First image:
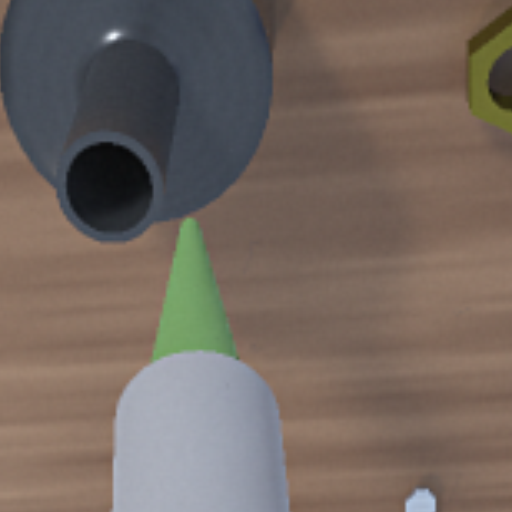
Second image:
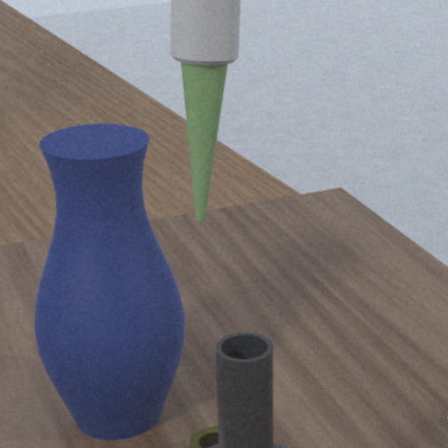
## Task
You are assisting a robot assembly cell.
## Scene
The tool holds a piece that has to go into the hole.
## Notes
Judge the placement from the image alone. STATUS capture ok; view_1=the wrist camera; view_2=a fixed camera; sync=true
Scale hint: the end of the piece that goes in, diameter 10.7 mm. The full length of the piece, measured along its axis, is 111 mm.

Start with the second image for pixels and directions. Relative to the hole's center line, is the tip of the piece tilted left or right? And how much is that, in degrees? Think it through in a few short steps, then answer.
Tip at (200, 219)
30 mm back along its center line: (203, 94)
If it were straight, that would be at (195, 96)
The difference has a component of 7.7 px right
At about 4.45 px/mm, that's 7.7 / 4.45 = 1.7 mm
Its tail end leans asin(1.7 / 30) = 3° that way, so its tip points left
Answer: Left, 3°

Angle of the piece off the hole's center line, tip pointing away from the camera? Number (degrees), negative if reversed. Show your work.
If it were straight, the piece would be seen about 66° from end-on
It's seen about 71° from end-on
Its tail end leans 71 - 66 = 5° away from the camera, so its tip points toward the camera
Answer: -5

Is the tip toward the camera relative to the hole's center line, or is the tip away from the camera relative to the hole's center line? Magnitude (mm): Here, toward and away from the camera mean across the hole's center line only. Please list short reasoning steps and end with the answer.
The second image: tip at (200, 219), hole at (244, 346)
The first image: tip at (190, 227), hole at (109, 188)
Let g be the gap along the axis, d the offset away from the second image's camera, and s the offset to the right in the second image
s ≈ -9.6 mm
In the second image it looks 30.4 mm out along the axis: 0.86 g + 0.52 d + 0.01 s = 30.4
In the first image it looks 9.6 mm across the axis (right is positive): 1.0 d + 0.04 s = 9.6
Solving: g = 29.4 mm, d = 10.0 mm
Answer: Away, 10.0 mm
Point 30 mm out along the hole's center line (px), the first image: (84, 287)
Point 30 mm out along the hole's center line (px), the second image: (242, 234)
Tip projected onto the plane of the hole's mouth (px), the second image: (204, 327)
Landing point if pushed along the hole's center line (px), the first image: (202, 135)

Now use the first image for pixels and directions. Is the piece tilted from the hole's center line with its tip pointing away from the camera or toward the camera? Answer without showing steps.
Toward

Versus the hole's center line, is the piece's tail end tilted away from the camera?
Yes
